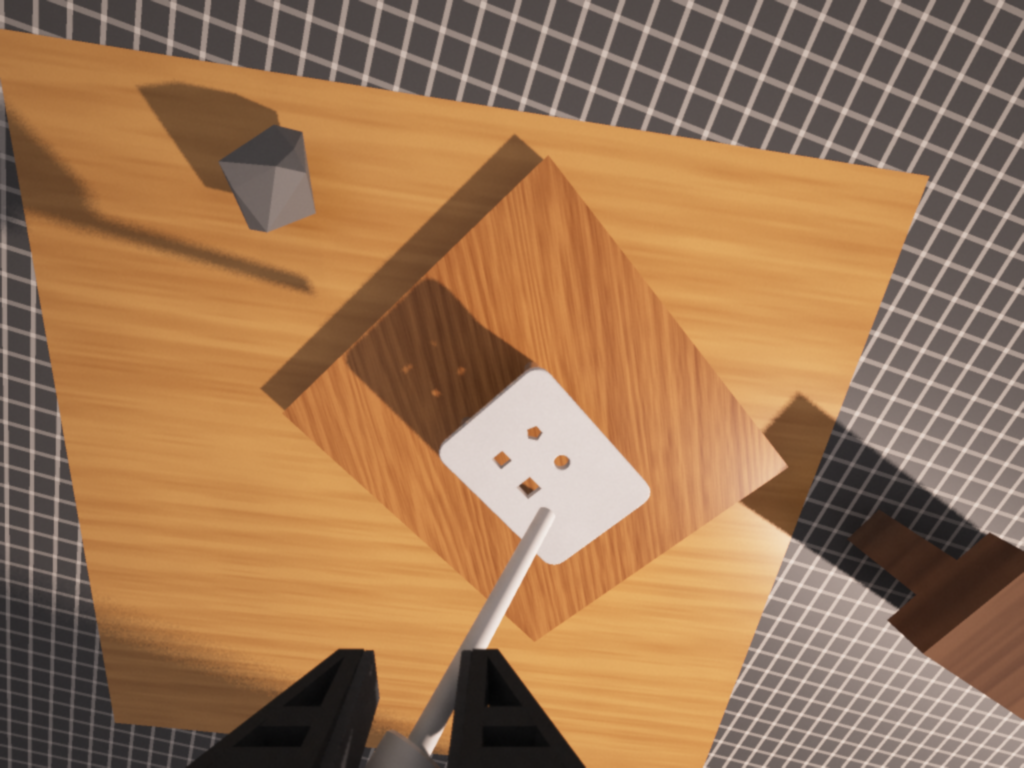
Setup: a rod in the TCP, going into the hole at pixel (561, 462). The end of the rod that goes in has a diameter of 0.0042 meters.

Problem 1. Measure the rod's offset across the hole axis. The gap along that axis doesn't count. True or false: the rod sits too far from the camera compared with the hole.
True
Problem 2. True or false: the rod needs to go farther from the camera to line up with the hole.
False
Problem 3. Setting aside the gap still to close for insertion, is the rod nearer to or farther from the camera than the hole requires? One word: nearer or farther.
farther
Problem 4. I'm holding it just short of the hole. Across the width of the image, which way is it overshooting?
To the left.
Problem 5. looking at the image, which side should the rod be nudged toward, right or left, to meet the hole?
right
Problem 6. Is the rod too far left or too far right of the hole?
left
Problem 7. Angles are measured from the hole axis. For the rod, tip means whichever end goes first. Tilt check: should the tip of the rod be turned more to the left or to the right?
left
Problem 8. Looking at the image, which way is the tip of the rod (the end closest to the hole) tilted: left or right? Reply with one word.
right
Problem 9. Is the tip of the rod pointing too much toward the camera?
Yes
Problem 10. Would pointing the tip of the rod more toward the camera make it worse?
Yes
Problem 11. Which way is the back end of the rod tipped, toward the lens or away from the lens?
Away from the lens
